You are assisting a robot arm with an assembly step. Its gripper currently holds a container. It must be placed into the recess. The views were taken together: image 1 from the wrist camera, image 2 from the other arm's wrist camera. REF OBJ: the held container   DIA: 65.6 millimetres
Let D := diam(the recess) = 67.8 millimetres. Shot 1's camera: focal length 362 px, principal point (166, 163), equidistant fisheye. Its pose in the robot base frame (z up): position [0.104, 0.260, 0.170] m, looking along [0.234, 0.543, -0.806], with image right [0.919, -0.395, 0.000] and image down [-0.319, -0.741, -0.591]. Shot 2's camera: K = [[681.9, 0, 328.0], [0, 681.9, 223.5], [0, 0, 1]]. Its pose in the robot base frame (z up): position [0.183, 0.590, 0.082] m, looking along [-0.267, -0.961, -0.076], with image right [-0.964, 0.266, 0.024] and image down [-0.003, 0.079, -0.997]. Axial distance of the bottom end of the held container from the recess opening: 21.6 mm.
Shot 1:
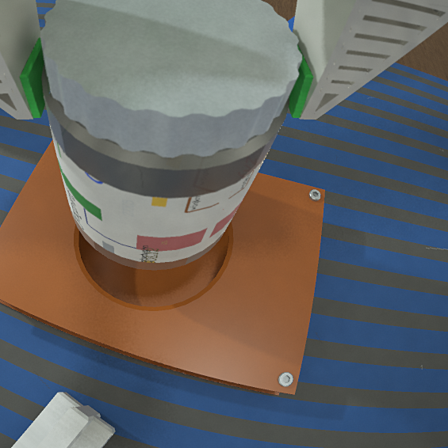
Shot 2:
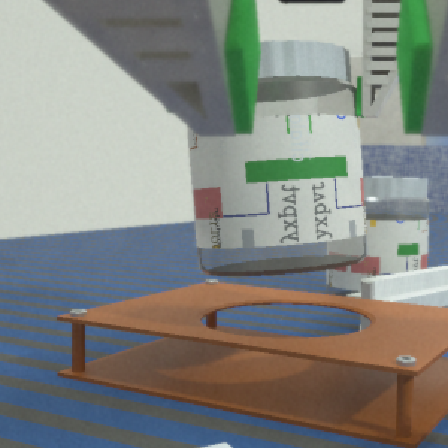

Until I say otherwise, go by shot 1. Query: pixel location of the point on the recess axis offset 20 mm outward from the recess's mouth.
(151, 210)
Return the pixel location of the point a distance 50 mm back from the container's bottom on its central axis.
(163, 106)
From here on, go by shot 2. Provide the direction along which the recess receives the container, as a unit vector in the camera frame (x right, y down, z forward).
[-0.02, 1.00, 0.08]
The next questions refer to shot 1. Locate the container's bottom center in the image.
(151, 194)
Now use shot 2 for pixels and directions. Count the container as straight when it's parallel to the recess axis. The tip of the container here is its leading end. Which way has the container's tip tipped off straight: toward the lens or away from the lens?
Toward the lens, by 2°.
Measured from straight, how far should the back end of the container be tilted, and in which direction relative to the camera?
2°, toward the camera
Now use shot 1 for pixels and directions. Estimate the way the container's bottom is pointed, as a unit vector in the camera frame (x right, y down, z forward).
[-0.10, 0.58, 0.81]
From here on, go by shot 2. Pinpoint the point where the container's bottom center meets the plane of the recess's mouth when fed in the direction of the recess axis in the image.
(283, 320)
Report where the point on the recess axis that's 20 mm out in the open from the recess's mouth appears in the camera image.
(287, 266)
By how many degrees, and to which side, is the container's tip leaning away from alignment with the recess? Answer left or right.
5 degrees, right
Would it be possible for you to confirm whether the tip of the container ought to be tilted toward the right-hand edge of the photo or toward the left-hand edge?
It ought to be tilted toward the left-hand edge.
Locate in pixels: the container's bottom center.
(284, 265)
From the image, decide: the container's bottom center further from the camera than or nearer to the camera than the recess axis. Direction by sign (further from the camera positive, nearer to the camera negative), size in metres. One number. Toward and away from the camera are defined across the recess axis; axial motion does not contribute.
-0.0067
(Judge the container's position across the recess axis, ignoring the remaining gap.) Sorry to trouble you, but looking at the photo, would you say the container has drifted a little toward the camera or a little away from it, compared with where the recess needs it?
toward
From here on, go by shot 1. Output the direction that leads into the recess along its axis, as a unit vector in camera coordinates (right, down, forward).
[0.00, 0.59, 0.81]
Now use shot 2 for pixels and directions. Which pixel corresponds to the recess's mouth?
(286, 316)
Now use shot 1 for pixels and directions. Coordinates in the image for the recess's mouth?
(153, 232)
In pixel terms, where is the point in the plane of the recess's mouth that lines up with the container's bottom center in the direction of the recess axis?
(153, 218)
